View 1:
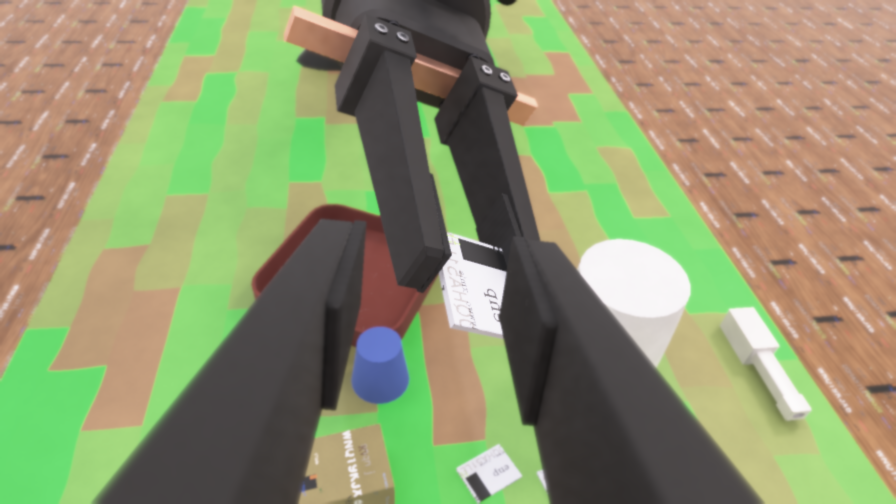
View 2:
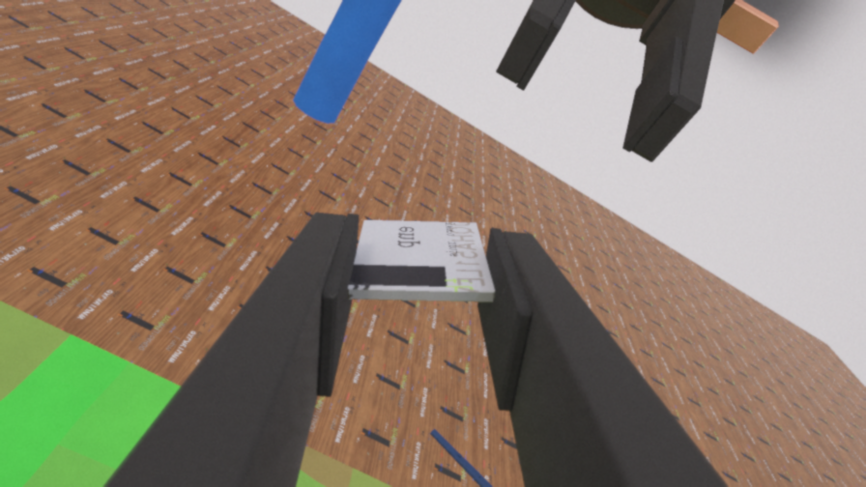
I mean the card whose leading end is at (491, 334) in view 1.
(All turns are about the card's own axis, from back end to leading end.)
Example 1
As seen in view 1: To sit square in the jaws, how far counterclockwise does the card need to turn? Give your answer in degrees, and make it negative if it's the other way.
5
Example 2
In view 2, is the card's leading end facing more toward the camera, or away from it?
Away
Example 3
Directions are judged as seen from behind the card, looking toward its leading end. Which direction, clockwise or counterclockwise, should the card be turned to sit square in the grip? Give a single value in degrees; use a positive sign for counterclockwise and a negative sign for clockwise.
-5
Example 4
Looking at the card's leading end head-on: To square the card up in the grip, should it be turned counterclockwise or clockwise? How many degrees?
Counterclockwise, 5 degrees
